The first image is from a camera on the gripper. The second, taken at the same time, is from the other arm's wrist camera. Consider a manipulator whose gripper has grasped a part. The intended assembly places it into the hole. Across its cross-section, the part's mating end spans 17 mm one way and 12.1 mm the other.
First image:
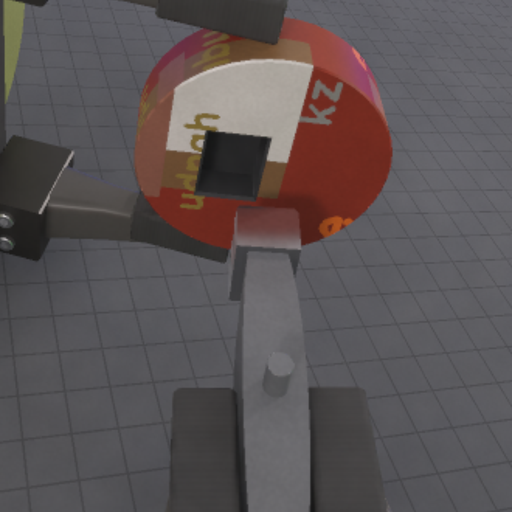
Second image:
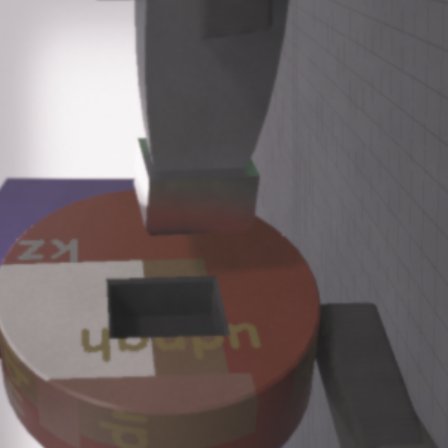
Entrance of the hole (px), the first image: (231, 167)
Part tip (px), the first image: (262, 232)
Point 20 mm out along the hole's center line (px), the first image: (233, 238)
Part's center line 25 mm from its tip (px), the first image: (265, 339)
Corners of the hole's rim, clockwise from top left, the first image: (208, 132), (268, 139), (253, 199), (197, 193)
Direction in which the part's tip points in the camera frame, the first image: [0.03, -0.65, 0.76]
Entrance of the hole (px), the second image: (165, 305)
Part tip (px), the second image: (191, 212)
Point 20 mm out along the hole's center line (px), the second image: (166, 203)
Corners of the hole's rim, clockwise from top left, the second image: (110, 281), (212, 278), (225, 332), (113, 335)
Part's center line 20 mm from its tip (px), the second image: (200, 105)
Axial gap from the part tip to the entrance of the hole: 13 mm
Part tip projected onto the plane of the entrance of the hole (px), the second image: (189, 276)
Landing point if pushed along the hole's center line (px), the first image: (259, 187)
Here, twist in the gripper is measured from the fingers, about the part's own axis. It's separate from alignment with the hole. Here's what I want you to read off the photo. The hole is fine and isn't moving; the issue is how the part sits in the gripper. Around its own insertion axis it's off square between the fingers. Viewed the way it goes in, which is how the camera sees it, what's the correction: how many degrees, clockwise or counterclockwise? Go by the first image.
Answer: 4 degrees counterclockwise
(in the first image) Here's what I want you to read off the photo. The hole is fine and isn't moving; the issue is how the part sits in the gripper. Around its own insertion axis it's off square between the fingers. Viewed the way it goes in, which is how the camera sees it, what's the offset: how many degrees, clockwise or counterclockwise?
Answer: 4 degrees clockwise
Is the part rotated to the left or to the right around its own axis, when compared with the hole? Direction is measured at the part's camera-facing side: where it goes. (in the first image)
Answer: Left
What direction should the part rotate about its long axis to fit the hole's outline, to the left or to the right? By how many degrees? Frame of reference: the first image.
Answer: Right, 4 deg
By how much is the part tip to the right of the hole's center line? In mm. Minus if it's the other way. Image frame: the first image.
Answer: 6
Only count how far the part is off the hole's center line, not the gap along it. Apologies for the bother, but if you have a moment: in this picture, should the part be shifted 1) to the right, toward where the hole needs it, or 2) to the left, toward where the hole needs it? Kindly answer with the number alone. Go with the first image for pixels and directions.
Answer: 2
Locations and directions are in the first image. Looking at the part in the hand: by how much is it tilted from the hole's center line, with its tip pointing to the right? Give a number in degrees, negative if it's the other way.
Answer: 2
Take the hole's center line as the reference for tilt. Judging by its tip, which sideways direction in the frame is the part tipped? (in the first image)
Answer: Right
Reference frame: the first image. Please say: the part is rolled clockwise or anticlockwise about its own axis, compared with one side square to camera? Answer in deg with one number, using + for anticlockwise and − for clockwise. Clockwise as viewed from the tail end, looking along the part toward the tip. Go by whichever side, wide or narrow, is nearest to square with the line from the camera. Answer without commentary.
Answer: -8
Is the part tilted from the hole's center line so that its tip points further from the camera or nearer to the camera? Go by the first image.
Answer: Nearer
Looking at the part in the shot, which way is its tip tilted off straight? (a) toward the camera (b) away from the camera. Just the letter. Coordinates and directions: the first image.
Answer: a
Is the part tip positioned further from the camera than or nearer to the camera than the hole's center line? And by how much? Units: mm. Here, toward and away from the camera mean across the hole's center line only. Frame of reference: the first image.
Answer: Further, 6 mm
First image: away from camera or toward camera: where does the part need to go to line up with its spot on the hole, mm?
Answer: toward camera, 6 mm
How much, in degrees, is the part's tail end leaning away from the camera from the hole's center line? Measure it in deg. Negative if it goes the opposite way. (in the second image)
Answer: -1
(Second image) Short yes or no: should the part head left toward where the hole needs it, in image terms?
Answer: Yes
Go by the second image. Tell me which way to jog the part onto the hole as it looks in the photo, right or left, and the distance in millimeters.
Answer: Left, 4 millimeters
